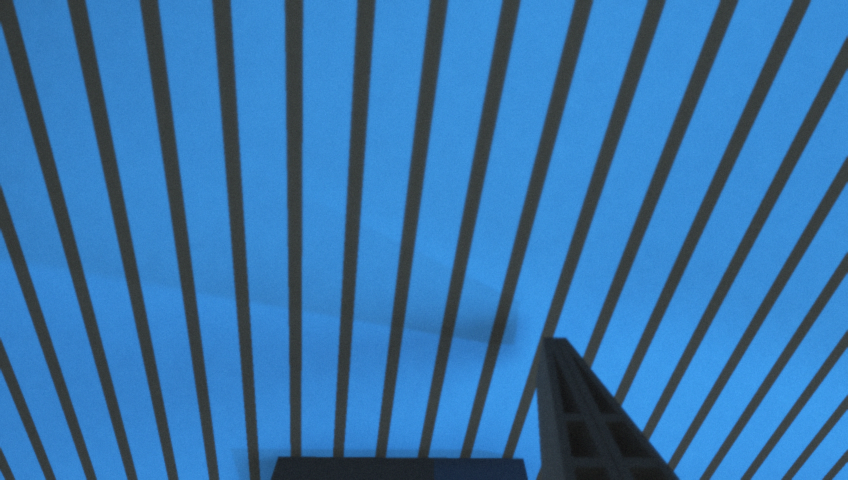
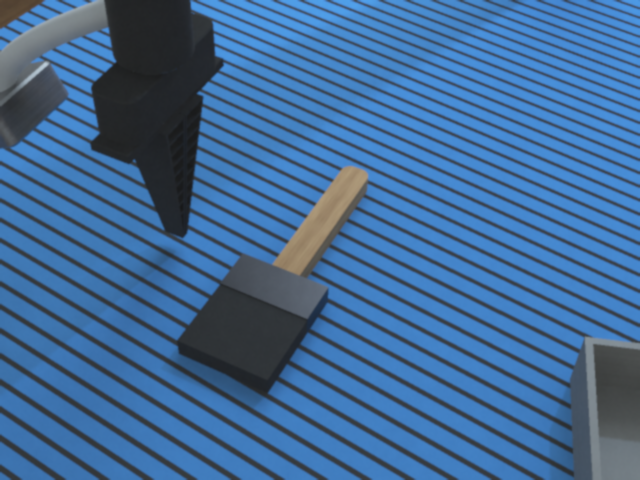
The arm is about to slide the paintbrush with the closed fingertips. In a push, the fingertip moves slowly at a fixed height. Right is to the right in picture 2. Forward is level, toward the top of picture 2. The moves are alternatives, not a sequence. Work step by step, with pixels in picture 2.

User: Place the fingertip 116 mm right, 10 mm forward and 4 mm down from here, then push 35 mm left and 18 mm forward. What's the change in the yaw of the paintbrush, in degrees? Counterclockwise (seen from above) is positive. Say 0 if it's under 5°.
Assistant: Center of mass: (280, 283)
Path: (370, 226) to (312, 205)
Looking along the push, its line passes 67 mm right of the center of mass.
Pushing on the right turns it counterclockwise.
Answer: 17

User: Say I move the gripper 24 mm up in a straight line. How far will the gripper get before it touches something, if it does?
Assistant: Path of the gripper's tip: (176, 232) to (172, 203)
Height above the table: 9 mm to 33 mm
Nothing is in the way.
Answer: All the way

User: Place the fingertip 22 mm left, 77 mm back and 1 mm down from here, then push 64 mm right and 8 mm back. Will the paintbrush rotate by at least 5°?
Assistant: Center of mass: (280, 283)
Path: (122, 335) to (239, 349)
Looking along the push, its line passes 51 mm right of the center of mass.
Pushing on the right turns it counterclockwise.
Answer: Yes

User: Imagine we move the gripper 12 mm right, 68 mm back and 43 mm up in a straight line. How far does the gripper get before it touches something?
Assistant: Path of the gripper's tip: (176, 232) to (178, 270)
Height above the table: 9 mm to 52 mm
Nothing is in the way.
Answer: All the way

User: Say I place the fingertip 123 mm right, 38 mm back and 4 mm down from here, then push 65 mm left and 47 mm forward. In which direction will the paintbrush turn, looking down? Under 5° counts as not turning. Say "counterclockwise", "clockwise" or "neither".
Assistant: Center of mass: (280, 283)
Path: (385, 288) to (274, 227)
Looking along the push, its line passes 34 mm right of the center of mass.
Pushing on the right turns it counterclockwise.
Answer: counterclockwise
